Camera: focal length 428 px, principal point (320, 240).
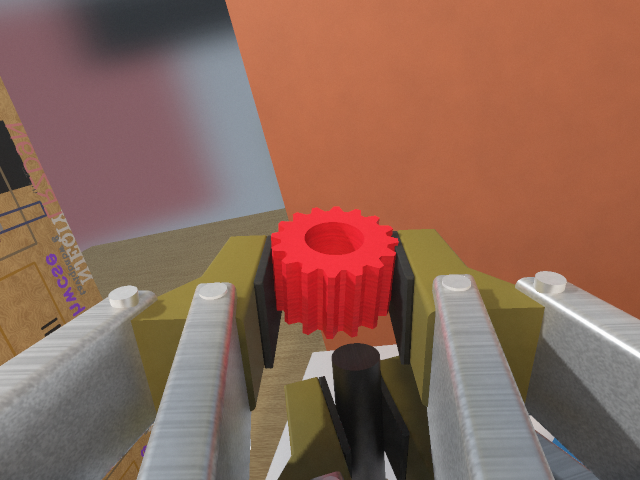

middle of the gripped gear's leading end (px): (332, 296)
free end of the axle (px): (355, 356)
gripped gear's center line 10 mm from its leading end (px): (333, 261)
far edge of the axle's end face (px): (354, 343)
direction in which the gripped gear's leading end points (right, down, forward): [-0.01, 0.83, 0.56]
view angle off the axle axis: 57.0 degrees
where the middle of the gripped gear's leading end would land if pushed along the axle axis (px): (336, 349)
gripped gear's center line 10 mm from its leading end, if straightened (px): (329, 255)
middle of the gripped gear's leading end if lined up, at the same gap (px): (352, 301)
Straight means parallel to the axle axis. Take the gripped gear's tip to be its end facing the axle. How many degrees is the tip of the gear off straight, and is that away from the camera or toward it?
16.2°, away from the camera
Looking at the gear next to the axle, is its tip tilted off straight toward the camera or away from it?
Its tip is tilted off away from the camera.
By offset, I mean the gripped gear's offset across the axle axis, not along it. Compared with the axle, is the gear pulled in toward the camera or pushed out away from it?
Pushed out
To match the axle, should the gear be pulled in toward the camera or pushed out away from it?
Pulled in
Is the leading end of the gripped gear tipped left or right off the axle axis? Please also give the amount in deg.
5.2 degrees left
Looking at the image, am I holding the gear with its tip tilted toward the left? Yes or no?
Yes
